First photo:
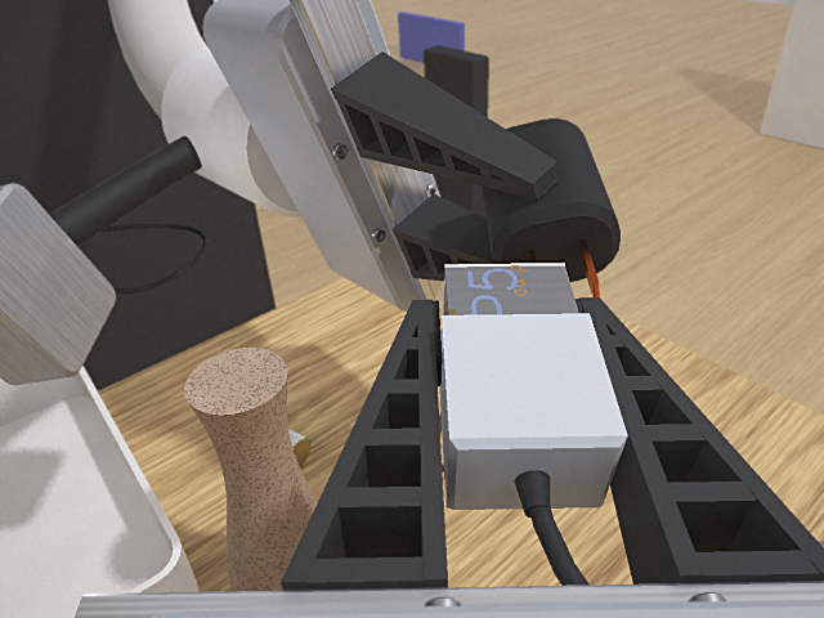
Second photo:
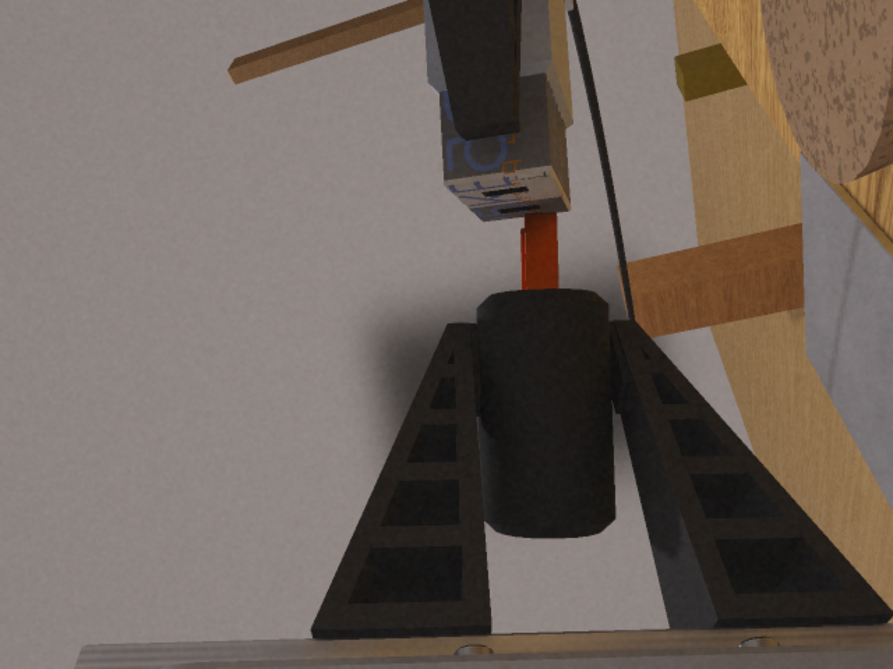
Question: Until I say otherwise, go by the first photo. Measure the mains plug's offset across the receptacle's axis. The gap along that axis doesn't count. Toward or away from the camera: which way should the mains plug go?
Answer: Toward the camera
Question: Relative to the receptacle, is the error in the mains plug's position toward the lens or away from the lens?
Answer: Away from the lens
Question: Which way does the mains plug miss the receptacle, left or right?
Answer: right
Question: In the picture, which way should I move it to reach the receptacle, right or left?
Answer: left
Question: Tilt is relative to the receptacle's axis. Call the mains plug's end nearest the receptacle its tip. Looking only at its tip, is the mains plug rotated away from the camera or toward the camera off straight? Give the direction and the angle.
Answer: Away from the camera, 2°
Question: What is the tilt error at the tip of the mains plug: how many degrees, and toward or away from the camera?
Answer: 2° away from the camera
